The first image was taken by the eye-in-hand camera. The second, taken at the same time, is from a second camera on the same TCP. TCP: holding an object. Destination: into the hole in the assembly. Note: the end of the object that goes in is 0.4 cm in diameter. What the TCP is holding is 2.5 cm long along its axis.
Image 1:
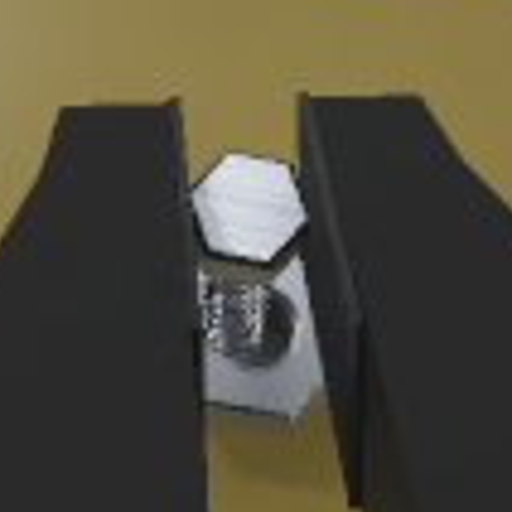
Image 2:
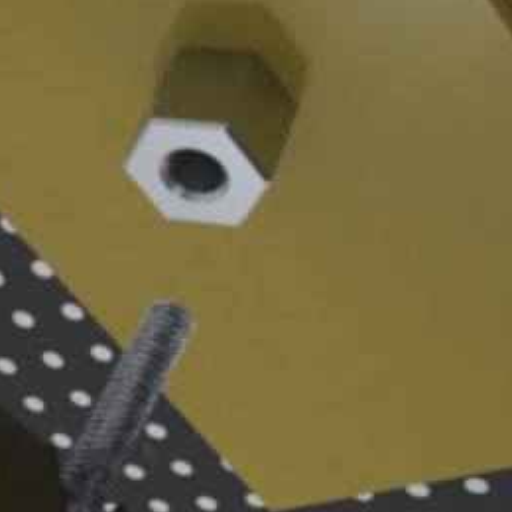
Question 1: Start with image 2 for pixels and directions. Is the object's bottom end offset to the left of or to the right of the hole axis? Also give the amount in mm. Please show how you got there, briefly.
Tip at [172, 315], hole at [194, 175]
Gap along the axis ≈ 16.7 mm
Pushed straight in, it lands at [227, 175]
Its miss has a component of 30.8 px to the right
Scale that way ≈ 11.62 px/mm
Offset = 30.8 / 11.62 = 2.7 mm
=> right, 2.7 mm

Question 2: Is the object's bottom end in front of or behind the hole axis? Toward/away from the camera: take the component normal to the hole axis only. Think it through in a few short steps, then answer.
Tip at [172, 315], hole at [194, 175]
Gap along the axis ≈ 16.7 mm
Pushed straight in, it lands at [227, 175]
Its miss has a component of 12.2 px toward the viewer
Scale that way ≈ 8.22 px/mm
Offset = 12.2 / 8.22 = 1.5 mm
=> in front

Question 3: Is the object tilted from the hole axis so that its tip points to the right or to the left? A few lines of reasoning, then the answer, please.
Tip at [172, 315]
10 mm back along its center line: [122, 408]
If it were straight, that would be at [135, 409]
The difference has a component of 11.8 px to the left
At about 13.09 px/mm, that's 11.8 / 13.09 = 0.9 mm
Its back end leans asin(0.9 / 10) = 5° that way, so its tip points to the right
=> right

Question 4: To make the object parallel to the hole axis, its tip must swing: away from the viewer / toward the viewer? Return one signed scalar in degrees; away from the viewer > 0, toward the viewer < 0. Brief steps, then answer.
If it were straight, the object would be seen about 50° from end-on
It's seen about 54° from end-on
Its back end leans 54 - 50 = 4° away from the viewer, so its tip points toward the viewer
=> 4
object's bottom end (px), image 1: [231, 328]
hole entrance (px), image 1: [257, 328]
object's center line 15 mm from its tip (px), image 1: [241, 261]
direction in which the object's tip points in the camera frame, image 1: [0.00, 0.41, 0.91]
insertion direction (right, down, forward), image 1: [0.04, 0.32, 0.95]
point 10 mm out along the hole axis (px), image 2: [161, 256]
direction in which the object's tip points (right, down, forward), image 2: [0.44, -0.73, 0.52]
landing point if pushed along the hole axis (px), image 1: [234, 365]

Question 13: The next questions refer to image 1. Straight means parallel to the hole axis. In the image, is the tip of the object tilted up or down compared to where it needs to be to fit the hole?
down
